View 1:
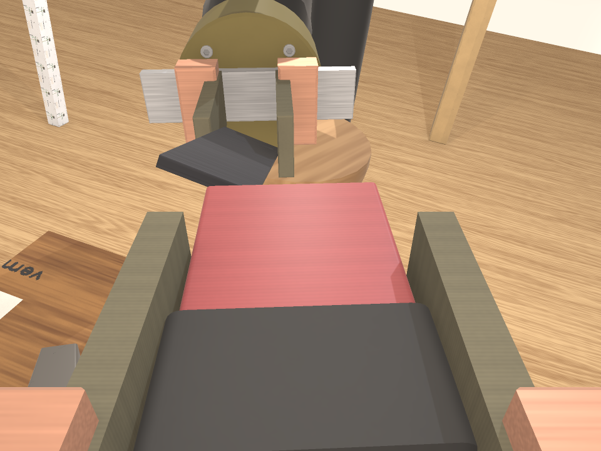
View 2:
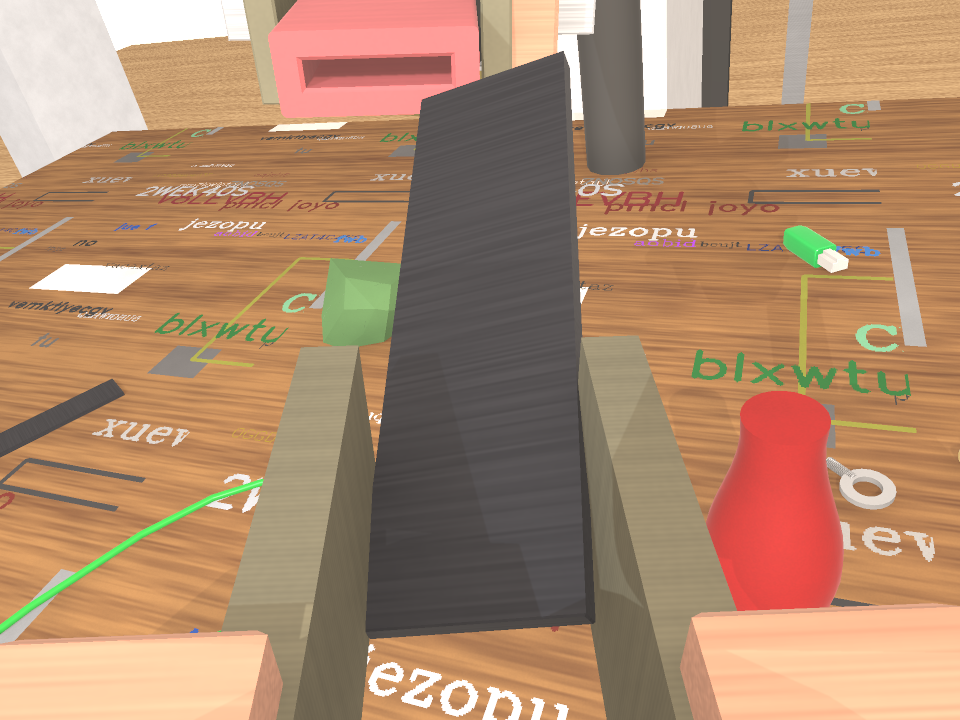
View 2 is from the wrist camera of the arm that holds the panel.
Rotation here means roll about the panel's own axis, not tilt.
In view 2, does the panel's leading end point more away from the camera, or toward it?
Away
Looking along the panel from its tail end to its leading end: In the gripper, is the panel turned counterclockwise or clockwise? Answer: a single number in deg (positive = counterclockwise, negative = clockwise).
22
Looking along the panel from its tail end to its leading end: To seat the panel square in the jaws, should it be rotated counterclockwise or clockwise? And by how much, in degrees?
Clockwise, 22°
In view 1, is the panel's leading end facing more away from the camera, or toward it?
Toward
